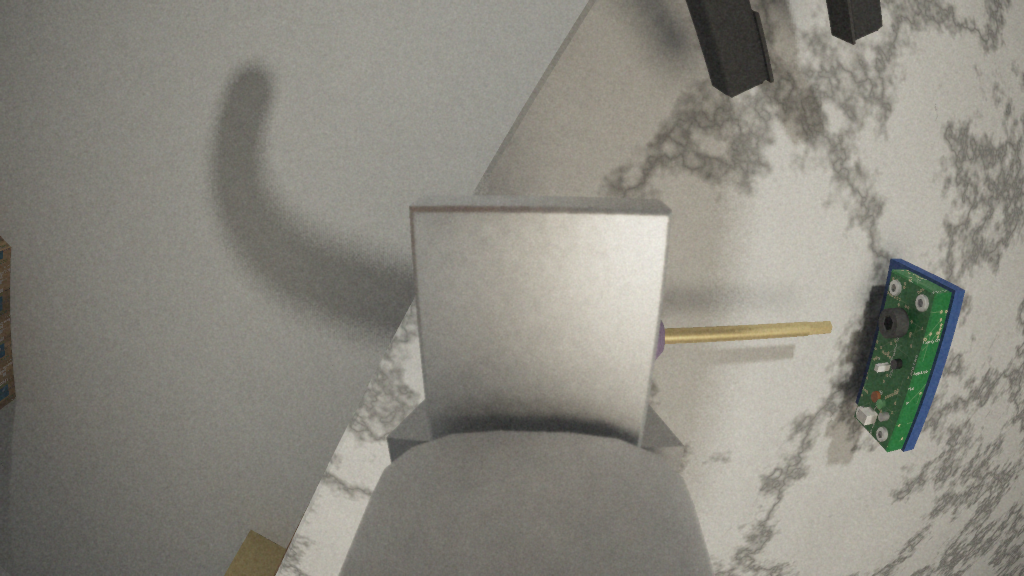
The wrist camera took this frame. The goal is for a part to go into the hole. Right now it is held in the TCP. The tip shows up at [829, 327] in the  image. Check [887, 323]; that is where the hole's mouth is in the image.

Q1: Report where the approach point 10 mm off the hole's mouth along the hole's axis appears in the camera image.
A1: [868, 325]
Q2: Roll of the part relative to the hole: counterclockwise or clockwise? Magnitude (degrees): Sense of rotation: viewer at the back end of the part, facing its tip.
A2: Unclear from this view: somewhere between 13 degrees clockwise and 17 degrees counterclockwise. I'd look again from closer, or from another side.
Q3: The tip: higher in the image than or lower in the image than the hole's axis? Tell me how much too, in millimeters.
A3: 0 mm
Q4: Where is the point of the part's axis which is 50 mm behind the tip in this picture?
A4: [702, 334]
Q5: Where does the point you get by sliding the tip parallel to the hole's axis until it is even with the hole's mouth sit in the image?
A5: [886, 322]
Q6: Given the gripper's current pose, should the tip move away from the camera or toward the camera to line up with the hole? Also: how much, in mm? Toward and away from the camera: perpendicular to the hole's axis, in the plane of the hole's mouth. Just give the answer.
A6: toward, 1 mm
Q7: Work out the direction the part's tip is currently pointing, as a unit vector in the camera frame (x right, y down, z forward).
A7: [1.00, -0.01, -0.04]
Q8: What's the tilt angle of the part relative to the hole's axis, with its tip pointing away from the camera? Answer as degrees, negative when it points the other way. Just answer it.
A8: 0
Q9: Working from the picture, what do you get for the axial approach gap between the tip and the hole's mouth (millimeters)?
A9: 29 mm
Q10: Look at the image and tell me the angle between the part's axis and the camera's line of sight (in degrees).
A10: 54 degrees
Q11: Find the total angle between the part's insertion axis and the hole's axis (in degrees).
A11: 0 degrees
